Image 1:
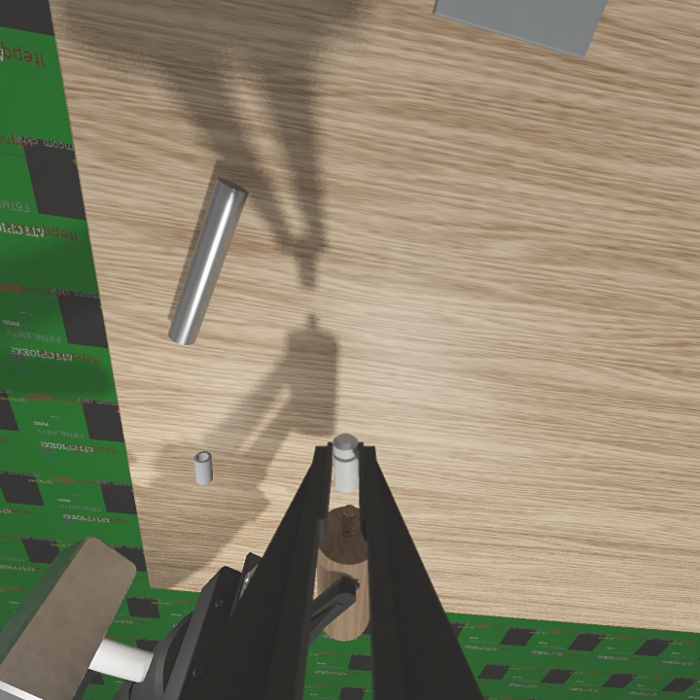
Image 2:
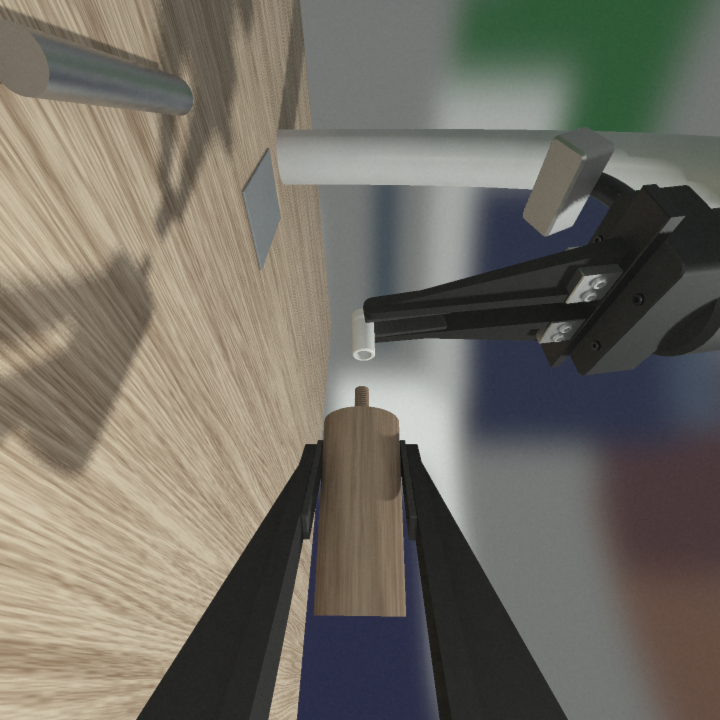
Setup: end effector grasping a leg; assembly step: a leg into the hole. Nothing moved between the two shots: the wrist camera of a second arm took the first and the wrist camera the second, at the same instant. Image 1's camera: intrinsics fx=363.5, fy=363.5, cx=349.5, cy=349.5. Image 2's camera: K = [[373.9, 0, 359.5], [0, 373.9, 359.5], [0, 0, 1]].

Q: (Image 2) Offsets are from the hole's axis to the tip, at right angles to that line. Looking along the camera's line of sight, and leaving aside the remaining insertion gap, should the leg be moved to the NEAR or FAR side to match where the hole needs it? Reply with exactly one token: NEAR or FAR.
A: NEAR
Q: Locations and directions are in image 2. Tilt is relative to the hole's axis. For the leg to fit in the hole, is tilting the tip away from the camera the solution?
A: No
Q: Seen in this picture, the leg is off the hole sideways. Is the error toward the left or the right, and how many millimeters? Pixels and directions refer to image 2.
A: Toward the left, 0.9 mm
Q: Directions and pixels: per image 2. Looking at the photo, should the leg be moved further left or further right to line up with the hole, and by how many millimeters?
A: Further right, 0.9 mm
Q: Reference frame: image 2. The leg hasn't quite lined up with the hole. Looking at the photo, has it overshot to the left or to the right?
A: It has overshot to the left.
